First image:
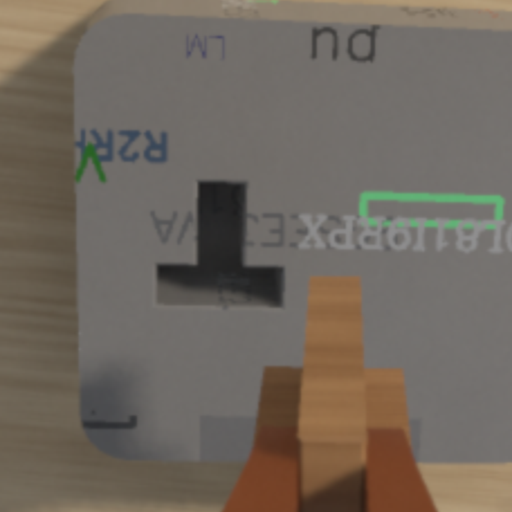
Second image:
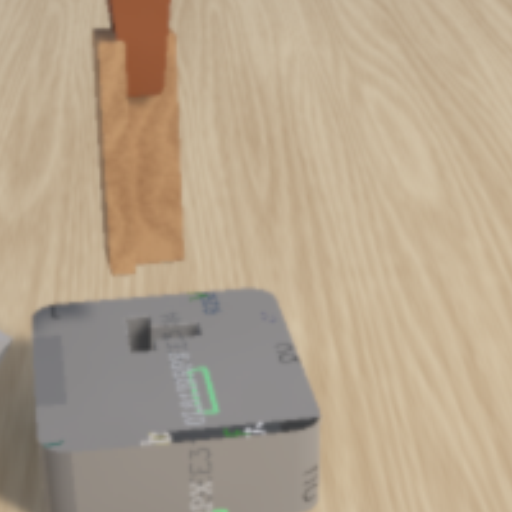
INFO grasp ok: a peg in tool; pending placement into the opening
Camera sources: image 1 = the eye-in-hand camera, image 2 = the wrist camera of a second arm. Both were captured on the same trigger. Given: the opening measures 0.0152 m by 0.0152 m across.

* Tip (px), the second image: (145, 260)
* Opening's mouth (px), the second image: (163, 331)
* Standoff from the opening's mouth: 23.1 mm

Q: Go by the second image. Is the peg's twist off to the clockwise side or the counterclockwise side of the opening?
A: counterclockwise

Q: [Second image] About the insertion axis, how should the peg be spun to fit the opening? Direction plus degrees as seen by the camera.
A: CW 1.8°
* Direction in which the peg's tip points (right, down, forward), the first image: [-0.02, -0.39, 0.92]
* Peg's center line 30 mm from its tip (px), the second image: (138, 113)
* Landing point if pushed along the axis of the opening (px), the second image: (150, 360)

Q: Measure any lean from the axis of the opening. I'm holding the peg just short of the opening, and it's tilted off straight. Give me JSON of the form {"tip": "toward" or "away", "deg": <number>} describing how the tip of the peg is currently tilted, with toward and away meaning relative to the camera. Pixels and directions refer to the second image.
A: {"tip": "toward", "deg": 5.5}

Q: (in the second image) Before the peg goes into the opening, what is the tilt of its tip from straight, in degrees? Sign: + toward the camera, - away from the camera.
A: +5.5°
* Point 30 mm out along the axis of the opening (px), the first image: (225, 324)
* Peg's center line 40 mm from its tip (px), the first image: (331, 495)
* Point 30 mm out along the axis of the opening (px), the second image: (158, 203)
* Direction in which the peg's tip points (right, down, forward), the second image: [0.02, 0.94, 0.35]
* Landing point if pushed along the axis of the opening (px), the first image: (317, 281)

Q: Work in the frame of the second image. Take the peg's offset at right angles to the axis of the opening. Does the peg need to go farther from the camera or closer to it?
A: Farther from the camera, by 12.1 mm.

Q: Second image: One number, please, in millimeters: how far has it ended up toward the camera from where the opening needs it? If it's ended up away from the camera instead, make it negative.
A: +12.1 mm
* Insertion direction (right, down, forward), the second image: [0.01, 0.90, 0.44]
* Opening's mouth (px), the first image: (219, 245)
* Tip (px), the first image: (334, 342)

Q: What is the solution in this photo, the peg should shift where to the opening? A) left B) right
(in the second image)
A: B

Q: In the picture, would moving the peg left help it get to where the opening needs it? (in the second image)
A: No

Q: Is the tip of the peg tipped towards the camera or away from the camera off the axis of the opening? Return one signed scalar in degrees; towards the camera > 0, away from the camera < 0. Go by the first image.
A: -1.4

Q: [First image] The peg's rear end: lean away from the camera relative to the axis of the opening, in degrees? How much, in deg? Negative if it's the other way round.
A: -1.4
